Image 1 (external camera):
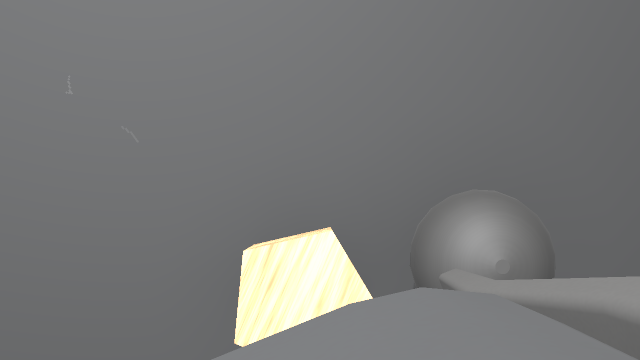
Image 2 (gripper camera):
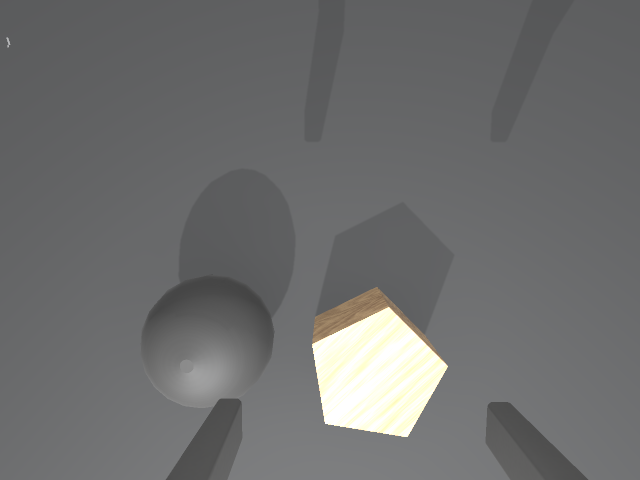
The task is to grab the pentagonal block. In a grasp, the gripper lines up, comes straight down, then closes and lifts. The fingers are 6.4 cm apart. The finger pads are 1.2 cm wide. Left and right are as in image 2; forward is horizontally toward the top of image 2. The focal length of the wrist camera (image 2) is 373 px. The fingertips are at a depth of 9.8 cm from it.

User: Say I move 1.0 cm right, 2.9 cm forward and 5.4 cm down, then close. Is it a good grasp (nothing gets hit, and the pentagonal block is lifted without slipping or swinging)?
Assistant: No
